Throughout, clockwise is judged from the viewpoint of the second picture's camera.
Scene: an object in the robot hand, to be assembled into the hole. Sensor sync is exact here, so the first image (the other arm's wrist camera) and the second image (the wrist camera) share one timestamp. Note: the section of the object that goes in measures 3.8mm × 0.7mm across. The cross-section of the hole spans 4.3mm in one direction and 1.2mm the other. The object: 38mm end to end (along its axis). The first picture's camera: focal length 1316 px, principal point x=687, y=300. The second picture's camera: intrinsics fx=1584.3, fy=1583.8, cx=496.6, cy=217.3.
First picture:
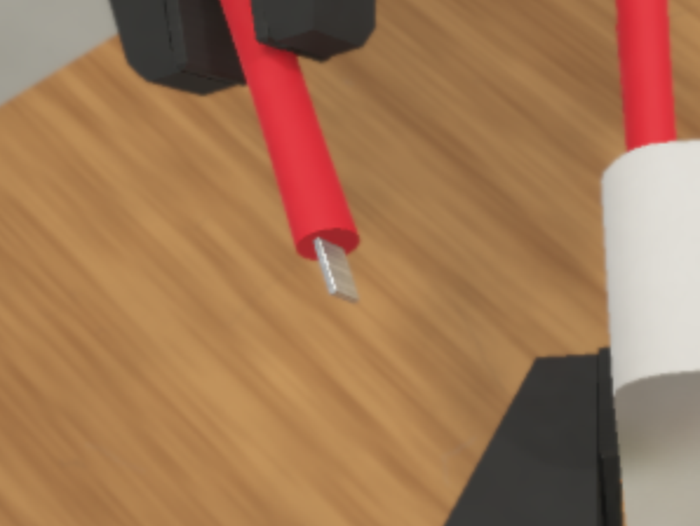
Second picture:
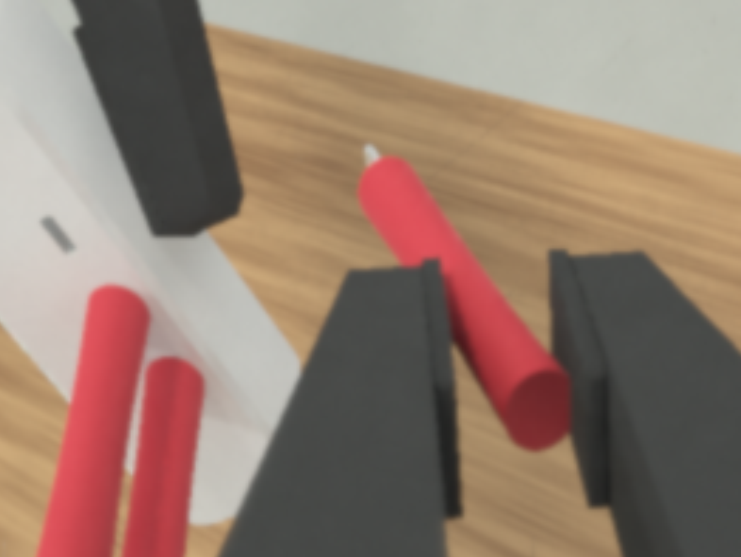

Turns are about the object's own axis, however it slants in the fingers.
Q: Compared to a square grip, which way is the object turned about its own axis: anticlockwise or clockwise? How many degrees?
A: 5° anticlockwise
